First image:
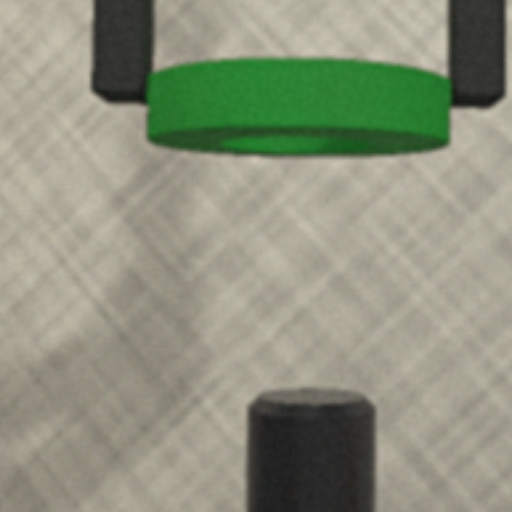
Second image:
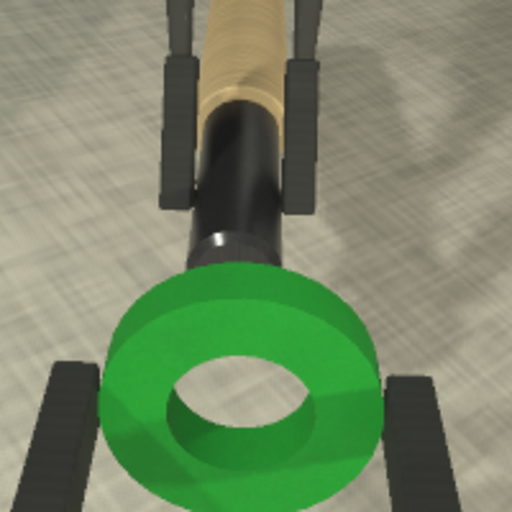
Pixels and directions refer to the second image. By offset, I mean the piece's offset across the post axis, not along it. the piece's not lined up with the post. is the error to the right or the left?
to the right
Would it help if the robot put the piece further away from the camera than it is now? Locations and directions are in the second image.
Yes
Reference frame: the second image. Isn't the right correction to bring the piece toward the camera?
No
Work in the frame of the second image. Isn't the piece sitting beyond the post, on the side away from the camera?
No
